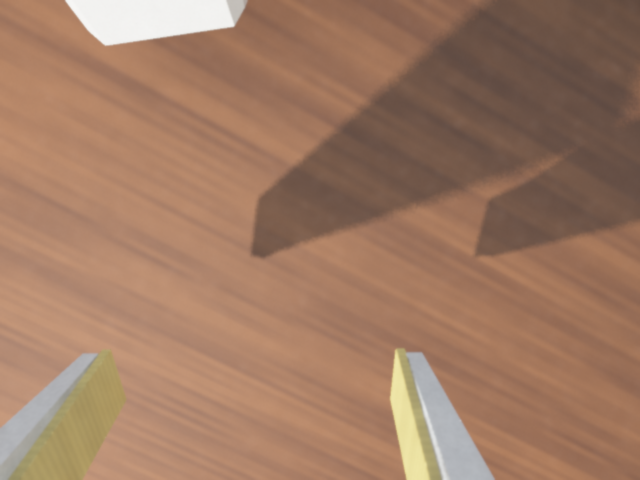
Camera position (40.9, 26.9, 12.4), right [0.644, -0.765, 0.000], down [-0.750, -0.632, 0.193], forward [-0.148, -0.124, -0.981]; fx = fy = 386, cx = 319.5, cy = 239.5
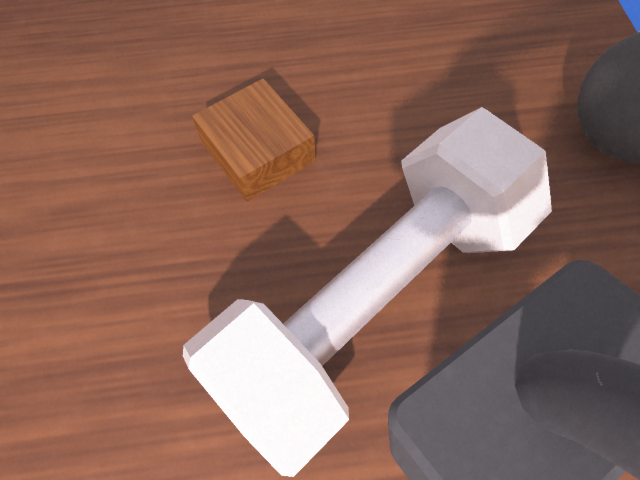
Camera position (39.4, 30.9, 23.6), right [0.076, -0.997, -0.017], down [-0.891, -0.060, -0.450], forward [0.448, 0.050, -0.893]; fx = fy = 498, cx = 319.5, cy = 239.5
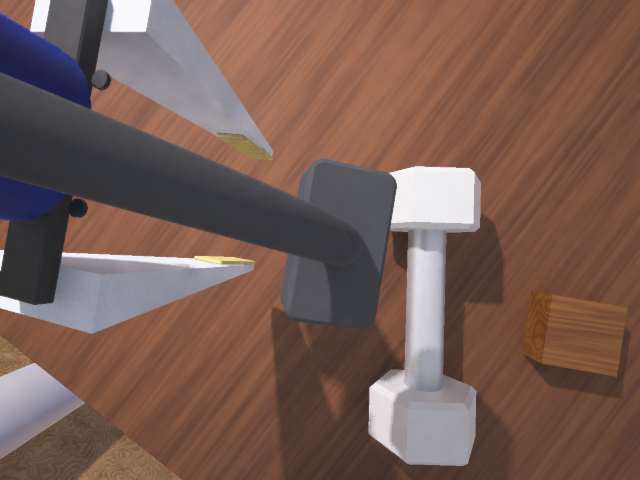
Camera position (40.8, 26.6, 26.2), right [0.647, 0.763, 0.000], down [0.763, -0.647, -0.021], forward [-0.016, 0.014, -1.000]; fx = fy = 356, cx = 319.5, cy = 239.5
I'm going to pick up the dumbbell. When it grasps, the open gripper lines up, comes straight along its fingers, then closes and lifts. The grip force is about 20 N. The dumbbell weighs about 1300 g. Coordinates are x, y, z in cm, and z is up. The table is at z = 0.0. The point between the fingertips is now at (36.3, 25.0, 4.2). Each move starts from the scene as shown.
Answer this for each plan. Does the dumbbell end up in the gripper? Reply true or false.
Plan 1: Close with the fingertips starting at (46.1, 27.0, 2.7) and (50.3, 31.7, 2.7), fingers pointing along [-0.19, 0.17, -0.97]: true
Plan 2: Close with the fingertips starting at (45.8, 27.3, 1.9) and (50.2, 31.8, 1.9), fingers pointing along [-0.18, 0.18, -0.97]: true
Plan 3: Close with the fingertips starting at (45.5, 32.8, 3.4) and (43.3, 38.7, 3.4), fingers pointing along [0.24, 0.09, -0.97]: false
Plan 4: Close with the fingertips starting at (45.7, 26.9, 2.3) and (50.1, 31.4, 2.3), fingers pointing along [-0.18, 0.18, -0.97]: true
